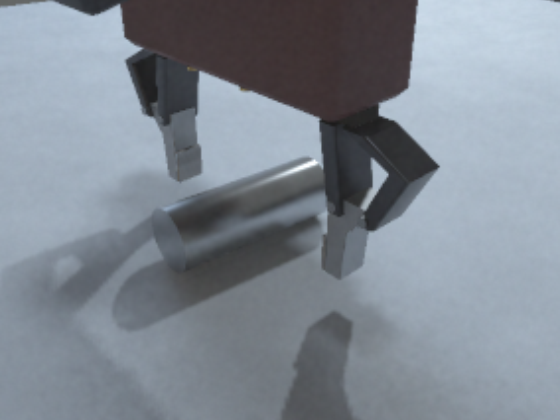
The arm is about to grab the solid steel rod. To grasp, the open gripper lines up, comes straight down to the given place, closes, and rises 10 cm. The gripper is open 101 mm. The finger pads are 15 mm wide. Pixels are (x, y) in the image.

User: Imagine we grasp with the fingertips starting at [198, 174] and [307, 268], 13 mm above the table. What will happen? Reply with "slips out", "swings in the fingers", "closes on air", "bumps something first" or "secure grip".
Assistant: secure grip
